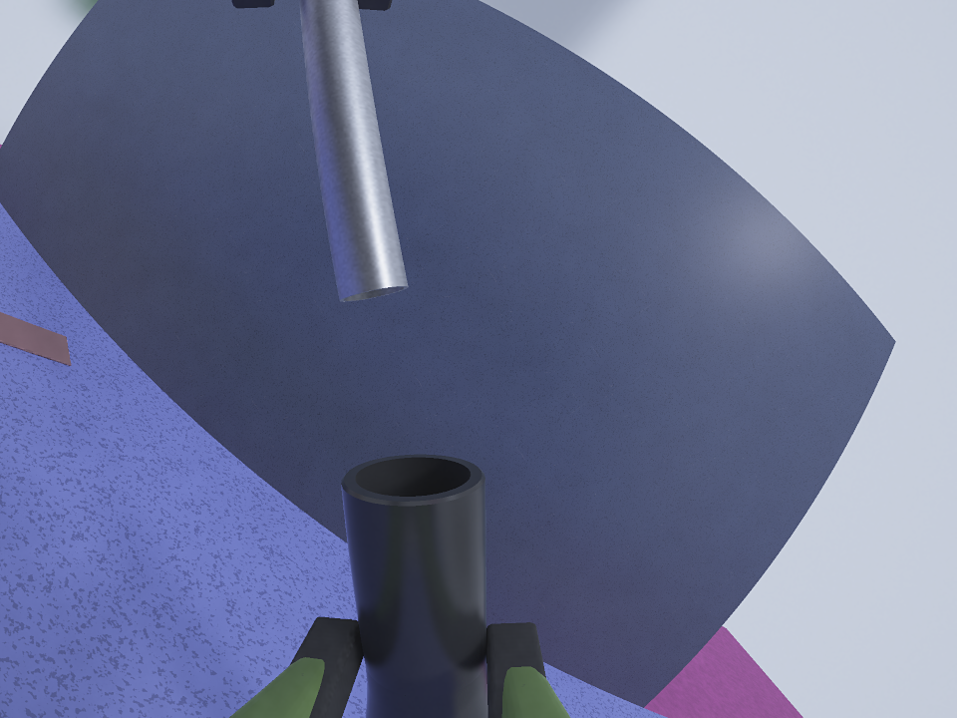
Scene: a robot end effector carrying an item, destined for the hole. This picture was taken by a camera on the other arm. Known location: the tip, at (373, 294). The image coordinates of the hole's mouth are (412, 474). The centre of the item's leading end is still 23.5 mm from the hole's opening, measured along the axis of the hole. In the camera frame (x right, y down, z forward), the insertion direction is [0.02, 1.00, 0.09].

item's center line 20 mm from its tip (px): (349, 154)
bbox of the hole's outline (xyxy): [355, 457, 470, 496]
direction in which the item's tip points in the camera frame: [0.20, 0.98, 0.04]
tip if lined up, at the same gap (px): (406, 292)
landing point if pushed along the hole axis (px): (381, 466)

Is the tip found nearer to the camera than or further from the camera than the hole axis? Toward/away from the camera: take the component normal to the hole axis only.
further

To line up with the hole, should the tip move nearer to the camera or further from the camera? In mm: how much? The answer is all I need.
3.9 mm nearer

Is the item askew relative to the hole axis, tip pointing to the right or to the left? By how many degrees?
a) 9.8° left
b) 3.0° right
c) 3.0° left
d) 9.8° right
d

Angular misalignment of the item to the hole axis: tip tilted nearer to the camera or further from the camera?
nearer

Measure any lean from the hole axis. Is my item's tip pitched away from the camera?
No.
